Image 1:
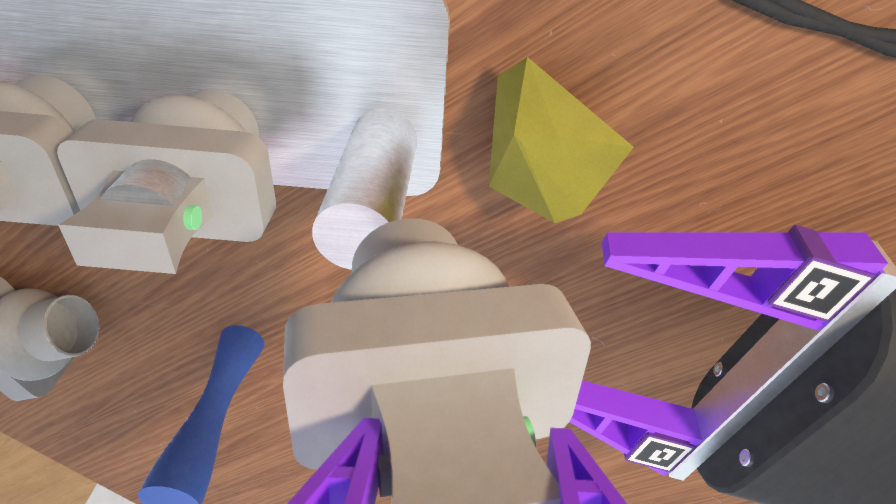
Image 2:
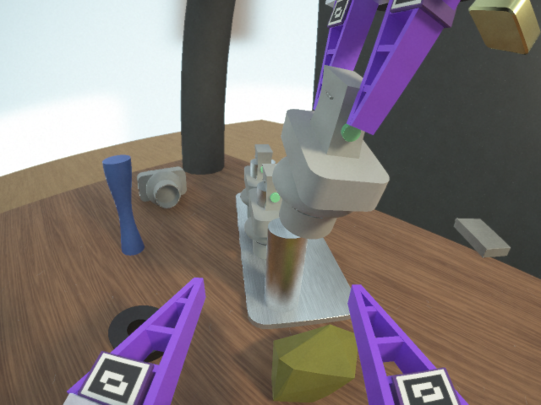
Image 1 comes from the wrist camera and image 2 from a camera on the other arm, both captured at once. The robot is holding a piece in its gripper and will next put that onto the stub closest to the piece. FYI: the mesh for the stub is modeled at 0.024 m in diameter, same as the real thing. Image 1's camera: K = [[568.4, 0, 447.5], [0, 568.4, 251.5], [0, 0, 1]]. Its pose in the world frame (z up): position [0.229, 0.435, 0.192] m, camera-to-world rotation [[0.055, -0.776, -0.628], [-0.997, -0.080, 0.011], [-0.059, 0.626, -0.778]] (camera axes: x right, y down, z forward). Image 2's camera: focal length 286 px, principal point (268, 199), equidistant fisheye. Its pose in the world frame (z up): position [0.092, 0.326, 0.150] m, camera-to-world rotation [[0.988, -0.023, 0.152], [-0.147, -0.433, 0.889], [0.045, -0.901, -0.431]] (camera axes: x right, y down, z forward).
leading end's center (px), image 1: (406, 264)
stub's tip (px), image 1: (354, 238)
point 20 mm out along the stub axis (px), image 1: (339, 285)
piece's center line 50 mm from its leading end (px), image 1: (446, 417)
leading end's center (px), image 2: (306, 218)
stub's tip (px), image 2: (288, 227)
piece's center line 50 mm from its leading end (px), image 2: (335, 131)
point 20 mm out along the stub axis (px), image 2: (291, 195)
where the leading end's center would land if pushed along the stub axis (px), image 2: (303, 242)
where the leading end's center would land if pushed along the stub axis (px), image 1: (412, 230)
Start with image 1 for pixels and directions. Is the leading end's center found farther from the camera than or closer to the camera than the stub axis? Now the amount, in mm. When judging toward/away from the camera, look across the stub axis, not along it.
closer, 8 mm
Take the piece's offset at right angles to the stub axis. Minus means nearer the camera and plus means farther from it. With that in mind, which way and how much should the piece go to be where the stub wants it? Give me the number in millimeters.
+8 mm
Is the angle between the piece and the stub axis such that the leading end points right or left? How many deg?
left, 14°
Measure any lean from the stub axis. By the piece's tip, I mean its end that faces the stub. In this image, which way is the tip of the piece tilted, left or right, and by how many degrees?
Left, 14 degrees
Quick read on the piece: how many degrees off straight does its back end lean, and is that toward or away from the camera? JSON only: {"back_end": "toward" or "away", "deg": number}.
{"back_end": "toward", "deg": 8}
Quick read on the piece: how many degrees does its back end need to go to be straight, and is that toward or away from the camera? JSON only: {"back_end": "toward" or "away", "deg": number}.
{"back_end": "away", "deg": 8}
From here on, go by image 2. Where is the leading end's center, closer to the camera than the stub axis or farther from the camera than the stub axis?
closer
